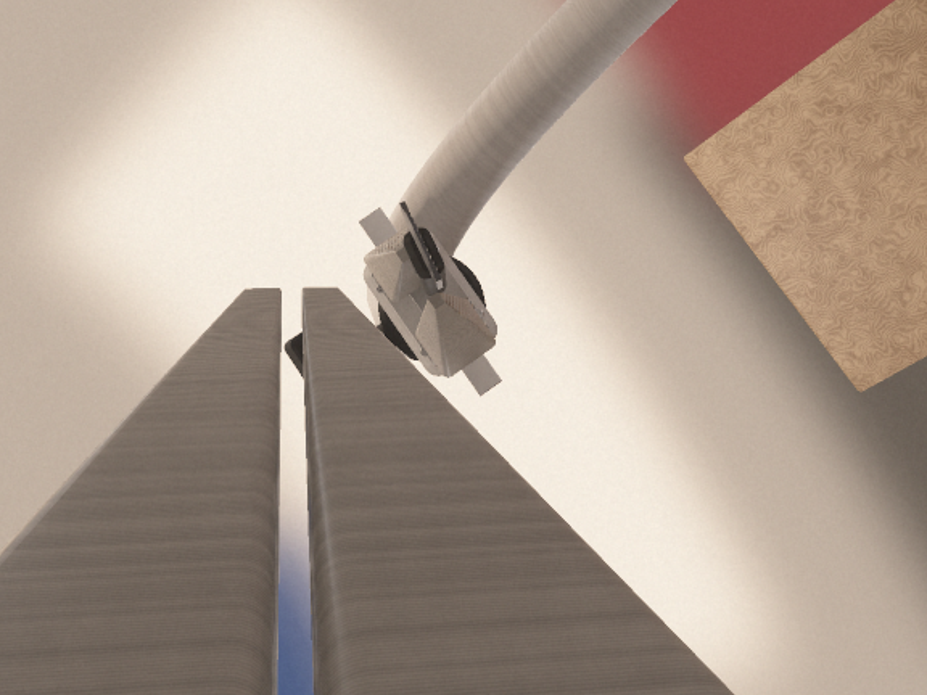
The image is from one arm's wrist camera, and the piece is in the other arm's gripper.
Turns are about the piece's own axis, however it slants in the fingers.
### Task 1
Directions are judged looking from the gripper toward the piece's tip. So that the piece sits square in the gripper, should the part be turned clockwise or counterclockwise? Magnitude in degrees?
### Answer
10° clockwise
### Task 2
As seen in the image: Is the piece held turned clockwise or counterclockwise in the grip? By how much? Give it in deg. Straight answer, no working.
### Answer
10° clockwise
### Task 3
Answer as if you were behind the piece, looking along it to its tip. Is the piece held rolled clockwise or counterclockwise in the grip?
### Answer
counterclockwise
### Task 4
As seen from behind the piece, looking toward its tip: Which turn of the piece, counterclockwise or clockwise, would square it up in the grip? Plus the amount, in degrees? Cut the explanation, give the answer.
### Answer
10° clockwise
